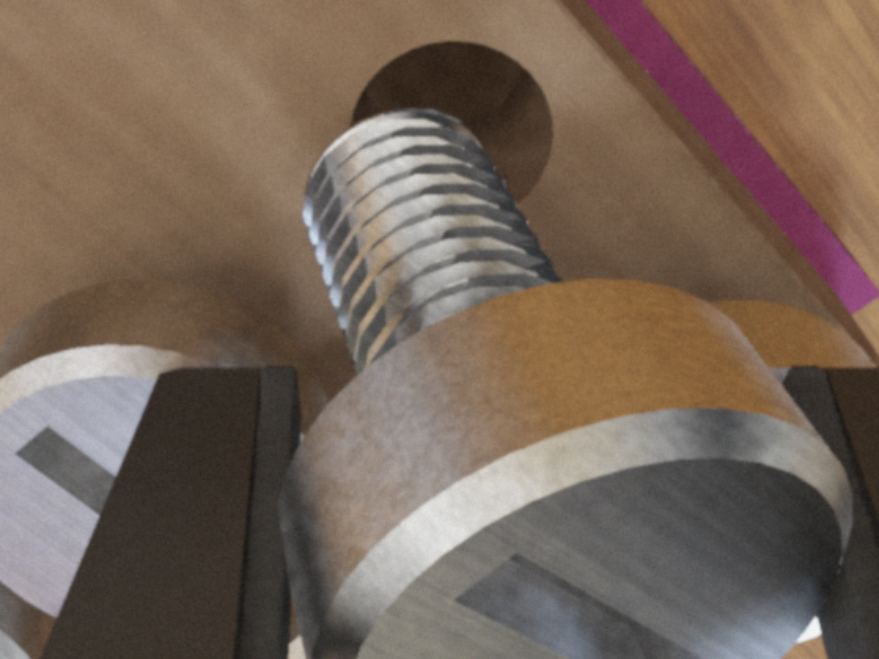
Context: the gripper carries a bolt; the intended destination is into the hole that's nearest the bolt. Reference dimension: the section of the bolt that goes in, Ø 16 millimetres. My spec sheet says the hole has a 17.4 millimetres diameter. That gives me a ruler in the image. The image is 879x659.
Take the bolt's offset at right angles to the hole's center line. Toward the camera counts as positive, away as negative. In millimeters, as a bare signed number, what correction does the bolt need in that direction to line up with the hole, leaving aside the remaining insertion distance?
1

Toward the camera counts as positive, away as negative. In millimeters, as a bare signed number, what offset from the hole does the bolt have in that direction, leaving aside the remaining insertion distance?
-1

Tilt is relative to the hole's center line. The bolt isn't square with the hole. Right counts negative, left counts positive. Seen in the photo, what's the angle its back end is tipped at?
-13.4°

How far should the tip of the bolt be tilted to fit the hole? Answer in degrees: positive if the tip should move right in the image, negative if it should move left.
+13.4°

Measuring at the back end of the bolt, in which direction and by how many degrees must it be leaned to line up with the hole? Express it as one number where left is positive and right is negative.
+13.4°

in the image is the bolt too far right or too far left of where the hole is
too far left

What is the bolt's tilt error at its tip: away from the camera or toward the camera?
The tip is off by 10.2° toward the camera.

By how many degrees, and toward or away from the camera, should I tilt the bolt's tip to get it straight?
10.2 degrees, away from the camera.

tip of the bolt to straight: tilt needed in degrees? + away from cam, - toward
+10.2°
